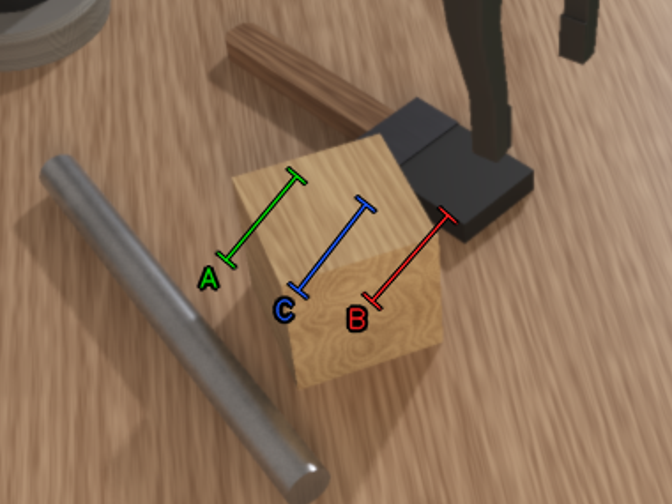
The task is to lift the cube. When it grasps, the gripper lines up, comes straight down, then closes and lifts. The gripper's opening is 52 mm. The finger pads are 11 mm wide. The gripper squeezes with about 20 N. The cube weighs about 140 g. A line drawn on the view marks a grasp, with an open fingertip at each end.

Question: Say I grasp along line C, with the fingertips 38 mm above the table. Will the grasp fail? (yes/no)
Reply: yes
